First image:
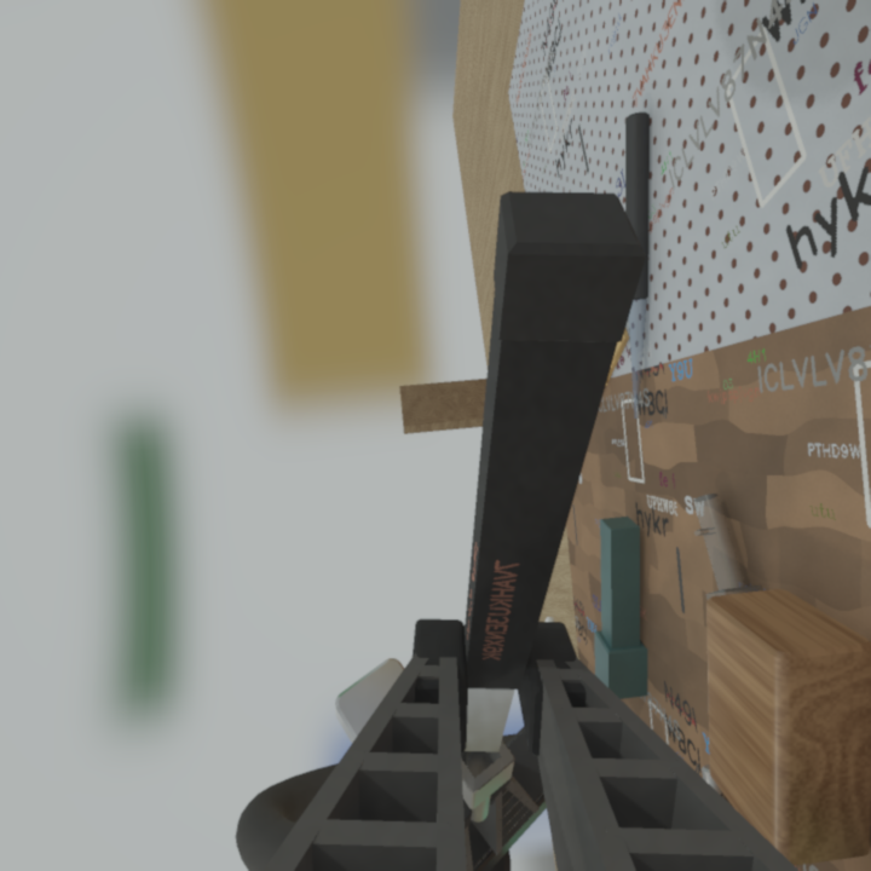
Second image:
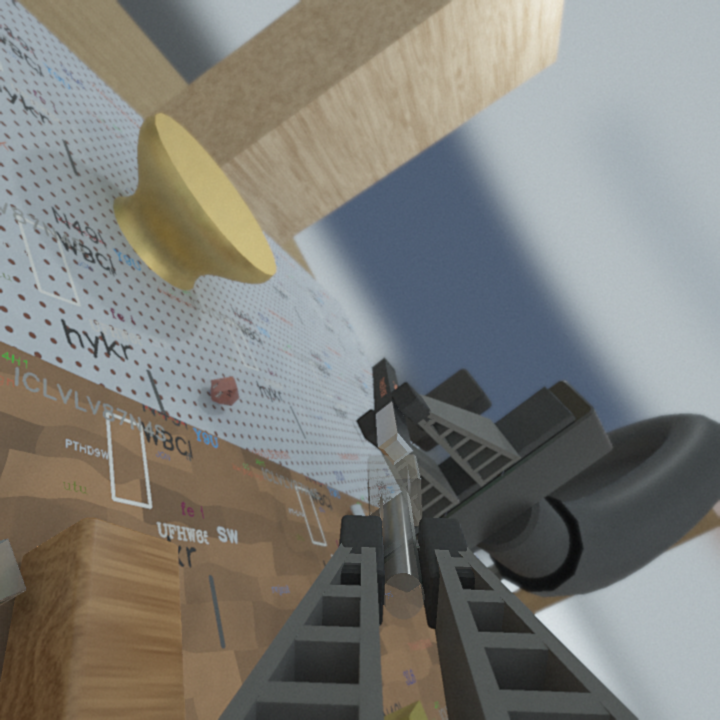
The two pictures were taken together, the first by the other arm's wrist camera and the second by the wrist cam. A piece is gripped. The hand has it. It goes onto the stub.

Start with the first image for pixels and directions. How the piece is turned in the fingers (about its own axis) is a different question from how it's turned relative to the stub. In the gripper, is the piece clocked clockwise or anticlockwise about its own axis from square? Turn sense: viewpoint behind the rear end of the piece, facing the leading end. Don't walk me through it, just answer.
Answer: Anticlockwise
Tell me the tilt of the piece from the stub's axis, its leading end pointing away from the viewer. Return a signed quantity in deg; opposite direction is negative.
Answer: 1
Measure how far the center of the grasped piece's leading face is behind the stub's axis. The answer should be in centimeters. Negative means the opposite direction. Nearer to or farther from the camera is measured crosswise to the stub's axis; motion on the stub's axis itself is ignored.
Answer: 0.22
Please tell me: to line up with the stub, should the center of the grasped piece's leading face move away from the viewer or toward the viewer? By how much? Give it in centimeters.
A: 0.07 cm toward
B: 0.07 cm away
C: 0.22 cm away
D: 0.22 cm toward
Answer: D
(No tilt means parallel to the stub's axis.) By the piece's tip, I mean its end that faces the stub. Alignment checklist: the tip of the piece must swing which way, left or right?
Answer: right
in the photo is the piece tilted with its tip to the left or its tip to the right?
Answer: left
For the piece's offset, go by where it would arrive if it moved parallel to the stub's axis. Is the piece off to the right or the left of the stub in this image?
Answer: The right
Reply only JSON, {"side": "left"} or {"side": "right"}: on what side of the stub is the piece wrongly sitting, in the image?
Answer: {"side": "right"}
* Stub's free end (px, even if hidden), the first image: (478, 732)
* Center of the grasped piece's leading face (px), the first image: (477, 751)
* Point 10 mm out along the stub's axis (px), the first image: (475, 747)
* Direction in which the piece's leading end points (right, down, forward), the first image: [-0.02, -0.71, -0.70]
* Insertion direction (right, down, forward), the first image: [0.01, -0.70, -0.72]
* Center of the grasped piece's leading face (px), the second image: (392, 476)
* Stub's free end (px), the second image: (395, 450)
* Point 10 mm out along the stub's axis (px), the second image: (397, 463)
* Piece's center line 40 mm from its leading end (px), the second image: (401, 572)
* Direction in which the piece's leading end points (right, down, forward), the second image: [0.02, -0.25, 0.97]
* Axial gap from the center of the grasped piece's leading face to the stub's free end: 2.05 cm
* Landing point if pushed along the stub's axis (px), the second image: (389, 448)
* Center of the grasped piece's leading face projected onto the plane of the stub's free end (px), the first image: (483, 723)
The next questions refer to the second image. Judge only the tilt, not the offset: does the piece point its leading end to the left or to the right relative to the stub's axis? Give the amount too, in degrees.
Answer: Right, 1°
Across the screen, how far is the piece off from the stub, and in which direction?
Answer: 2.0 mm to the left
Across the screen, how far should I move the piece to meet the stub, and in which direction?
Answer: 2.0 mm to the right
